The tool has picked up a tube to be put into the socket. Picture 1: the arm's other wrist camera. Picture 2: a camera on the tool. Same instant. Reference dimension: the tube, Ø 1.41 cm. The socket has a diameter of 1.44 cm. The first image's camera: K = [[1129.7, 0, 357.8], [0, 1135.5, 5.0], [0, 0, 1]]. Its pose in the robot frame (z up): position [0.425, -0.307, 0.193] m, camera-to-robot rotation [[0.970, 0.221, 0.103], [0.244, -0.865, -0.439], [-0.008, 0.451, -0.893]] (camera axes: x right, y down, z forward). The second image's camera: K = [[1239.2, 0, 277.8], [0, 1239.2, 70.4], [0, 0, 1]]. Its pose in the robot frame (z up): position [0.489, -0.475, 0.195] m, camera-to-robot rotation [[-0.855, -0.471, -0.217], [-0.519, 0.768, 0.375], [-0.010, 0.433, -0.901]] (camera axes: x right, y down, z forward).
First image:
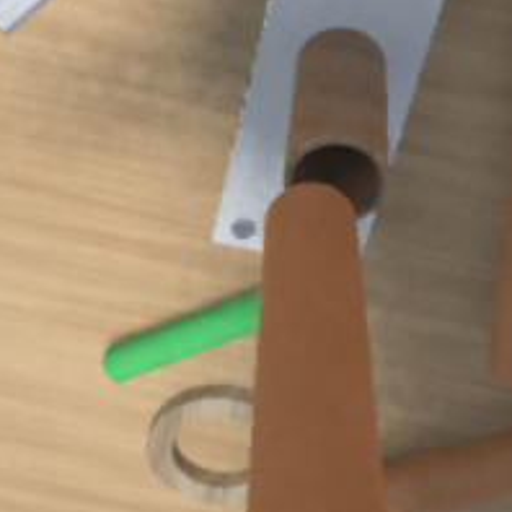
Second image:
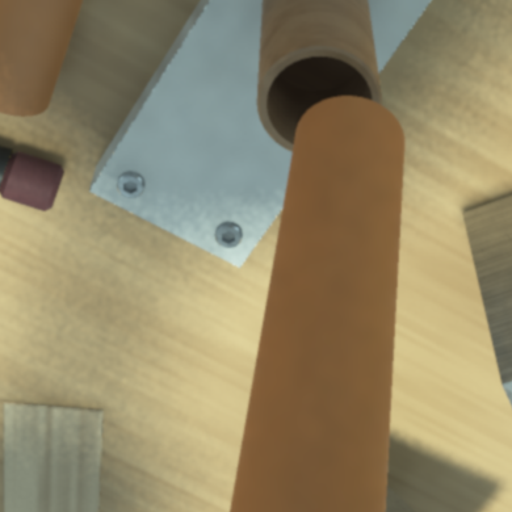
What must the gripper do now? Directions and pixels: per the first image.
Tilt the tube's back end 3 deg left and 10 deg farther from the camera, pivoting on its leading end. Move the tube 3.6 mm right and 1.1 mm closer to the camera. Then push it straight in.
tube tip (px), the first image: (310, 225)
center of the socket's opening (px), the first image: (336, 182)
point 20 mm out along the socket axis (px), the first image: (332, 264)
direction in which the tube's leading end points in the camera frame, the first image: [-0.05, -0.29, 0.96]
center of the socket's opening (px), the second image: (319, 104)
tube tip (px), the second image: (349, 140)
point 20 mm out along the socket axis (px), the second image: (322, 179)
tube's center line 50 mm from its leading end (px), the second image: (314, 457)
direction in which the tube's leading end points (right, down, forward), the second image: [0.12, -0.56, 0.82]
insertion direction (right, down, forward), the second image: [0.01, -0.43, 0.90]
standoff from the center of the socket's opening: 9.8 mm
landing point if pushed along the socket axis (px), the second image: (346, 105)
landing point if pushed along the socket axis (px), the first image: (313, 186)
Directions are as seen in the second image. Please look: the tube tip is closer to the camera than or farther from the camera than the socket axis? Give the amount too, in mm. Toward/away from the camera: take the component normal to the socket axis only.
farther, 0.5 mm
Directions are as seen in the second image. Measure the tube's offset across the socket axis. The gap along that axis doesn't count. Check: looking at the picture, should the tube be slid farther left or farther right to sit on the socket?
Farther left
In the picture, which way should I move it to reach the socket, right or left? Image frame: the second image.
left
